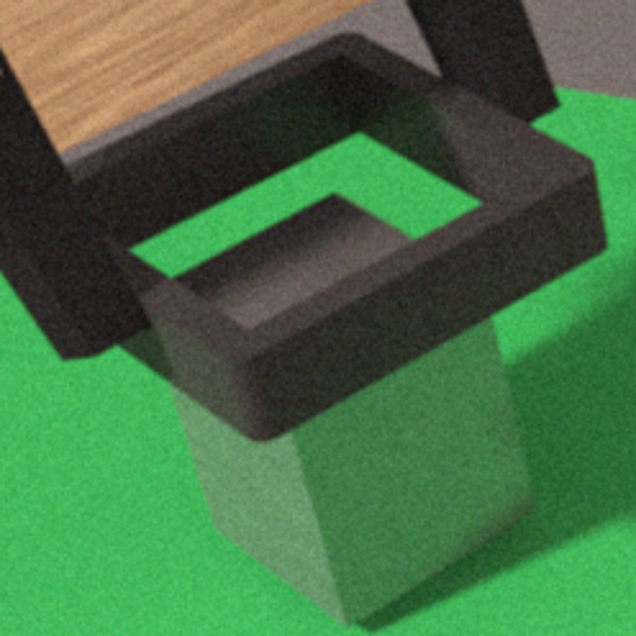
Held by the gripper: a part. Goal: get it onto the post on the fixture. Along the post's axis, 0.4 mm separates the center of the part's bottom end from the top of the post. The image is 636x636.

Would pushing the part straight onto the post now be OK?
Yes. It's lined up and straight, so guide it straight on.
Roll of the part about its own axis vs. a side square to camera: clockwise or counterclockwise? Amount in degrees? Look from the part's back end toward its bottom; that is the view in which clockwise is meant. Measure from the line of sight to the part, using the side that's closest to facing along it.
27 degrees counterclockwise
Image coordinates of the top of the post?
(307,272)
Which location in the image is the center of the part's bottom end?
(318,263)
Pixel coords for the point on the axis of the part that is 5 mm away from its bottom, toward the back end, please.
(308,222)
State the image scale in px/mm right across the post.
10.2
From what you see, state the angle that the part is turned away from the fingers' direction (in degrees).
28
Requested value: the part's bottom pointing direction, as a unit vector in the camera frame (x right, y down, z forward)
[0.06, 0.77, 0.63]
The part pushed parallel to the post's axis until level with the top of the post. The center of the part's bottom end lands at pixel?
(319,267)
